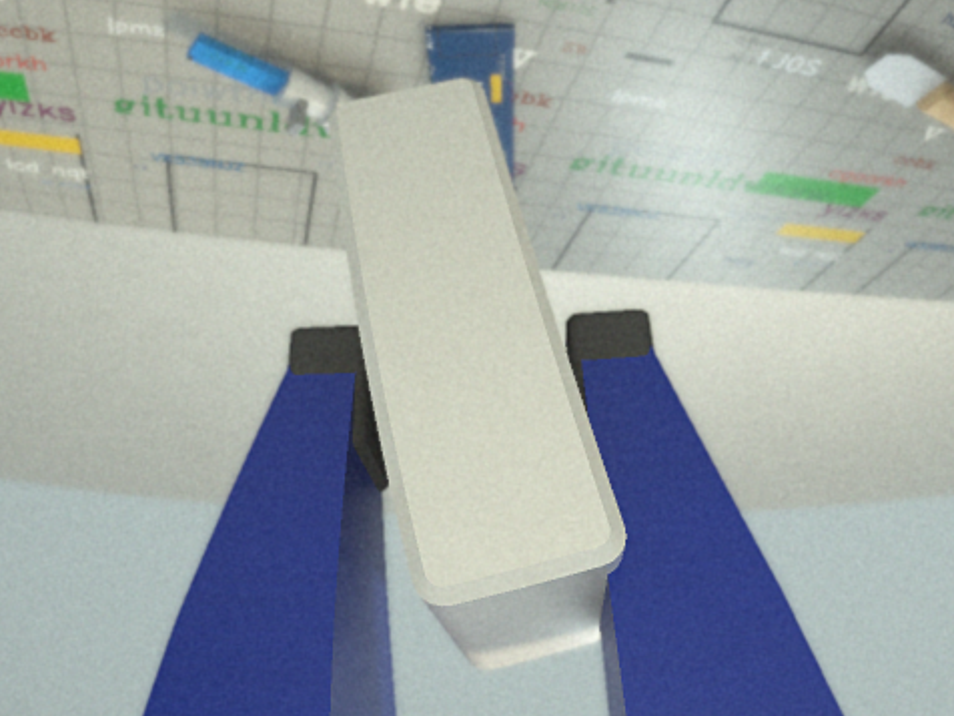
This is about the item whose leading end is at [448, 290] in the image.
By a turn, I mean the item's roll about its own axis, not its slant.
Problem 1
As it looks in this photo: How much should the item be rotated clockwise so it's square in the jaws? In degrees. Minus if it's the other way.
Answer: 12
